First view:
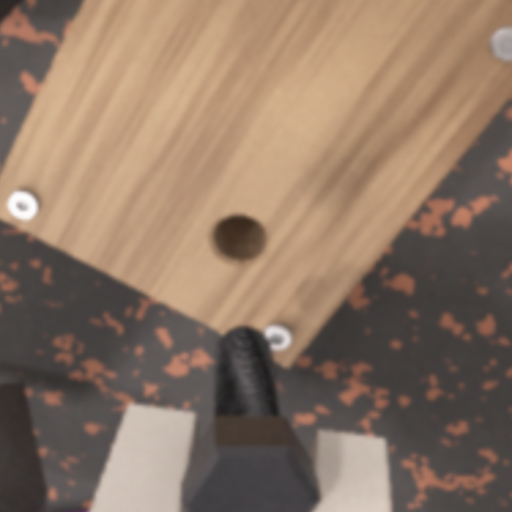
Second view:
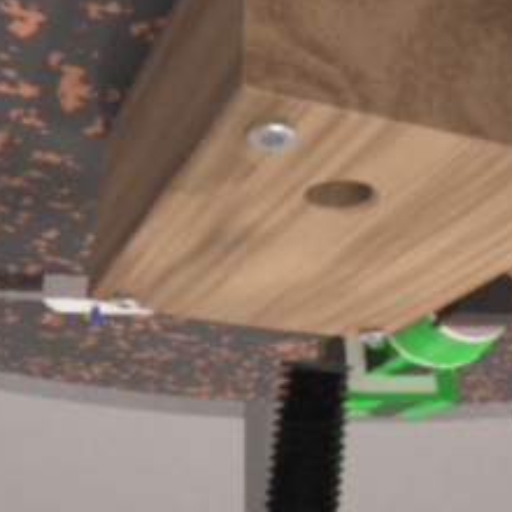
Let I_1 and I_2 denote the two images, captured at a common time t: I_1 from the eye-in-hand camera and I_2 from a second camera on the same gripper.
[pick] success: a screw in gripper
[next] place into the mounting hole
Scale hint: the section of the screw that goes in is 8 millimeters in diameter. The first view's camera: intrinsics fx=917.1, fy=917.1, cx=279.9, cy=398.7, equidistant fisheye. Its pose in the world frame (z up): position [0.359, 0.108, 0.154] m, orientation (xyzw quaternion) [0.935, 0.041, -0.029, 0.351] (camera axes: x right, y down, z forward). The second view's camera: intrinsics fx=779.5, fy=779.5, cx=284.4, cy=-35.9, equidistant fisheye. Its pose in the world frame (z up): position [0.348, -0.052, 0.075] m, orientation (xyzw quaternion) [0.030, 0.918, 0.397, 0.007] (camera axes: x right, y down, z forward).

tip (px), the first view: (243, 350)
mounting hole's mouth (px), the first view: (239, 240)
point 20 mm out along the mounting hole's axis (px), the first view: (222, 315)
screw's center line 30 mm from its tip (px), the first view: (249, 457)
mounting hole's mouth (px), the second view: (338, 198)
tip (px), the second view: (316, 363)
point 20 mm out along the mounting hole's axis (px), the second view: (346, 358)
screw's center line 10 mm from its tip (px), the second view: (307, 455)
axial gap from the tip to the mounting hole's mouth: 21.5 mm
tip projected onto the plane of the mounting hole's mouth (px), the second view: (310, 182)
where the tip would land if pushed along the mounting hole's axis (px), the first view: (259, 267)

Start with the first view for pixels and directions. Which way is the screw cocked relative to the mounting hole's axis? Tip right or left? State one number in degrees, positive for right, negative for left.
-5

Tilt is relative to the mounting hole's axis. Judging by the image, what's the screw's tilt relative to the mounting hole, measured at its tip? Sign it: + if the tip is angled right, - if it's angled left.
-5°

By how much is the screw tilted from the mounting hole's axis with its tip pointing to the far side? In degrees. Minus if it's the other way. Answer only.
16

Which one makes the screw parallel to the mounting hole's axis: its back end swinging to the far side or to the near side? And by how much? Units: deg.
far side, 16 deg

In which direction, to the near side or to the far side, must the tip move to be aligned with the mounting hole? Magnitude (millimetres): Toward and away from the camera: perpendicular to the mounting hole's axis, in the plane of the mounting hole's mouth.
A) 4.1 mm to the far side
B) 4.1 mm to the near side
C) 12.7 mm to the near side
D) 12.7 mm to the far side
B

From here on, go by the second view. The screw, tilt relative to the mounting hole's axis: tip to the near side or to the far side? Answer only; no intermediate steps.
near side

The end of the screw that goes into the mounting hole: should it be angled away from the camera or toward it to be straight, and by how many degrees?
Away from the camera, 16°

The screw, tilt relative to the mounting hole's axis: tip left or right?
right
